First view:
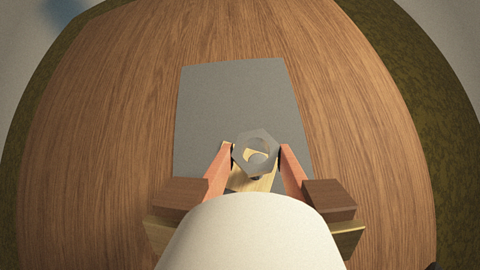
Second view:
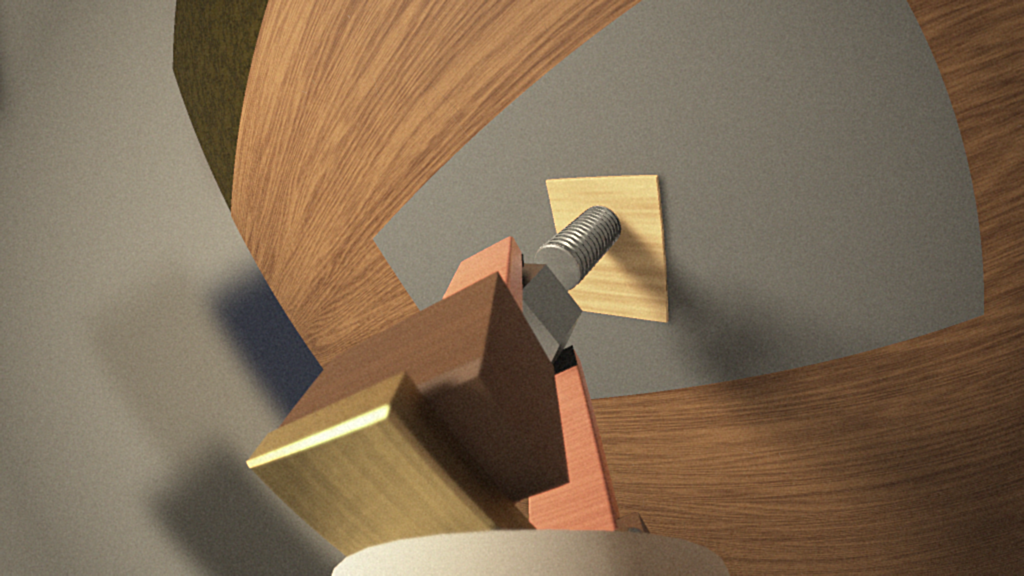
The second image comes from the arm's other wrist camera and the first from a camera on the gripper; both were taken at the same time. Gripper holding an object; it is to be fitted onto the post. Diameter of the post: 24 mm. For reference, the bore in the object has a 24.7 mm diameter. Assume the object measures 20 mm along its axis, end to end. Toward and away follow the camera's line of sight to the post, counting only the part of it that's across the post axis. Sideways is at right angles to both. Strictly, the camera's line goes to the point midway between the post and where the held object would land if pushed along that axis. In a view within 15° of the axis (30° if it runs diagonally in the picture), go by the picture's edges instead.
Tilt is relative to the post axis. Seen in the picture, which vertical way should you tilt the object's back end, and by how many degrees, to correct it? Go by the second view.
Up, 3.4°

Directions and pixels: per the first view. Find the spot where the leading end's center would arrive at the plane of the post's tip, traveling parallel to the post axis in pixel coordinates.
(254, 162)

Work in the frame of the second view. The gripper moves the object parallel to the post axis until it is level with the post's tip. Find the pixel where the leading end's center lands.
(559, 277)

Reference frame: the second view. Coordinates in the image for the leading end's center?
(532, 304)

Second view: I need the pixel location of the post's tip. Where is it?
(555, 269)

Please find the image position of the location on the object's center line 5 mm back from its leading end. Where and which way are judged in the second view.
(526, 311)

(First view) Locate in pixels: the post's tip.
(258, 162)

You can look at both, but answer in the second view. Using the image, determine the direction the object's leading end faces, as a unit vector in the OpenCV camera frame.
[0.51, -0.53, 0.68]

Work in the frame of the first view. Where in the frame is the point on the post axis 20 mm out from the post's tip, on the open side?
(259, 157)

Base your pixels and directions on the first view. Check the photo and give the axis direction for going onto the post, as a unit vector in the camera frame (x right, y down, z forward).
[0.03, 0.40, 0.92]

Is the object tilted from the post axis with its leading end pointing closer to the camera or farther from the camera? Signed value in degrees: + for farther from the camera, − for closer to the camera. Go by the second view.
0.8

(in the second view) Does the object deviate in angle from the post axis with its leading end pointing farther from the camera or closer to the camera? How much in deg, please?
farther, 0.8 deg

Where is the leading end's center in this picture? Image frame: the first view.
(255, 156)

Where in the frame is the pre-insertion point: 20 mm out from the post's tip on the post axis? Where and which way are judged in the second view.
(531, 292)

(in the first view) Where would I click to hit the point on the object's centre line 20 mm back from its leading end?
(255, 150)

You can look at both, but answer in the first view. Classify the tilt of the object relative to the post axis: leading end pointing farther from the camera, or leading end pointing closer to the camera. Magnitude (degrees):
farther, 2.7 deg
